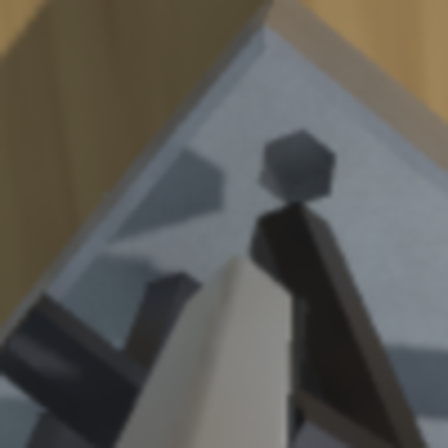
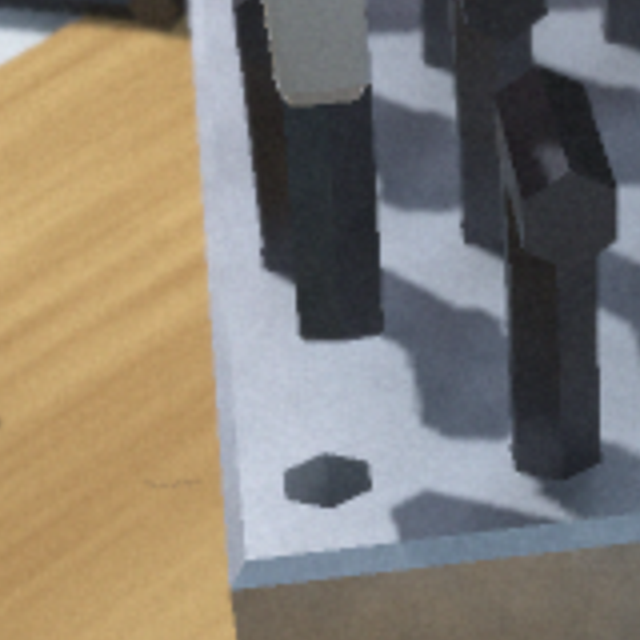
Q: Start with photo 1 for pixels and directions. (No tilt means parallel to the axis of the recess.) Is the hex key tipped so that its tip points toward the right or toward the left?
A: Its tip points toward the left.
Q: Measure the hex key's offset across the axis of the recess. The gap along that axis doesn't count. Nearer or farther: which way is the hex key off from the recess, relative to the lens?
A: Farther
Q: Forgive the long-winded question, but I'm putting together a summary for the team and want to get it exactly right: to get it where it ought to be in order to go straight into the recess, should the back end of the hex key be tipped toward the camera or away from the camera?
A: Toward
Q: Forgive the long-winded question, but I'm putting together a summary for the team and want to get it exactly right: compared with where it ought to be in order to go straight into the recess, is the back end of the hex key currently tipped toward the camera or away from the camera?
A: Away
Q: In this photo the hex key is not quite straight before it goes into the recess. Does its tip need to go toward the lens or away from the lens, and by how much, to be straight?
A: Away from the lens, 13°
